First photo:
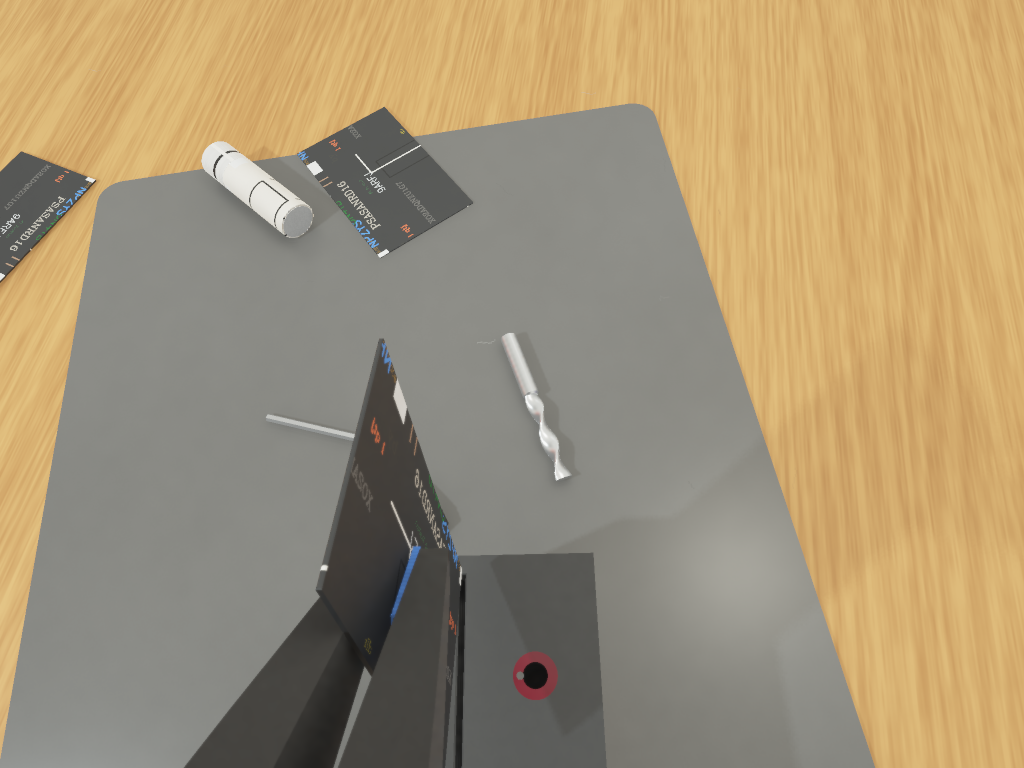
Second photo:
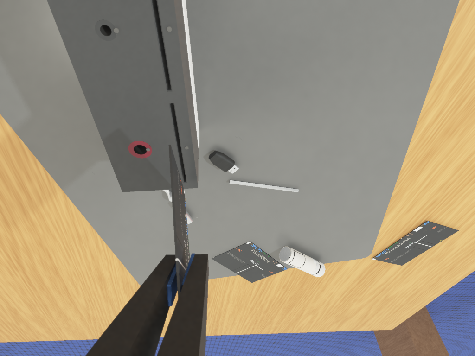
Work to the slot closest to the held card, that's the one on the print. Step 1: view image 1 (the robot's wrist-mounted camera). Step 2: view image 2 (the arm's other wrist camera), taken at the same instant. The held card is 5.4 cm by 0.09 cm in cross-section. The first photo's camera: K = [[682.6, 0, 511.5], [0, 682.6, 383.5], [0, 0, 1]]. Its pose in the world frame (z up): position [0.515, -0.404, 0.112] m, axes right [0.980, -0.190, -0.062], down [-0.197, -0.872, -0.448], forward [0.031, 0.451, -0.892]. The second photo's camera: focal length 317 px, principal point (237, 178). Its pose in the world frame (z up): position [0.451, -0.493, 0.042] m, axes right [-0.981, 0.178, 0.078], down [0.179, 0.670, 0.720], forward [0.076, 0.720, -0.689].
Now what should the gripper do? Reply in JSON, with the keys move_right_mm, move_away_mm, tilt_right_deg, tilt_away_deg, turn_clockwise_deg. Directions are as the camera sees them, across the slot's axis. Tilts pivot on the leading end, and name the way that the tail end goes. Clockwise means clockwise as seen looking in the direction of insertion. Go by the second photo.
{"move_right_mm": -0.3, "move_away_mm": -1.8, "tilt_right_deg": -7, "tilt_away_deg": -18, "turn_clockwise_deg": 0}
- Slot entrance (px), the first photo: (460, 676)
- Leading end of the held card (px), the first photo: (452, 664)
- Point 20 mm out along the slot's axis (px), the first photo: (449, 671)
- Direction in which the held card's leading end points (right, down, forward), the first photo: [0.13, 0.72, 0.69]
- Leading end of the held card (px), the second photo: (177, 171)
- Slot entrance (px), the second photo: (179, 147)
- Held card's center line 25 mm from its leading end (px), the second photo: (181, 218)
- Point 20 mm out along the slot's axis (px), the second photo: (177, 174)
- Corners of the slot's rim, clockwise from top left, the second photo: (169, 105), (173, 104), (186, 181), (183, 182)
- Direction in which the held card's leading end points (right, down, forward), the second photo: [-0.14, -0.90, 0.41]
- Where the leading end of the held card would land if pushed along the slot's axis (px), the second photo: (179, 150)
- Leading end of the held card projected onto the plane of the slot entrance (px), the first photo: (460, 669)
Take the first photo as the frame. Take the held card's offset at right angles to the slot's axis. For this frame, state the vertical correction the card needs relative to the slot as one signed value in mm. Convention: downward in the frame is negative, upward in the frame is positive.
-1.8 mm
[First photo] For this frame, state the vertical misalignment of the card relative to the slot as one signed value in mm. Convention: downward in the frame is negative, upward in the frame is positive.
+1.8 mm
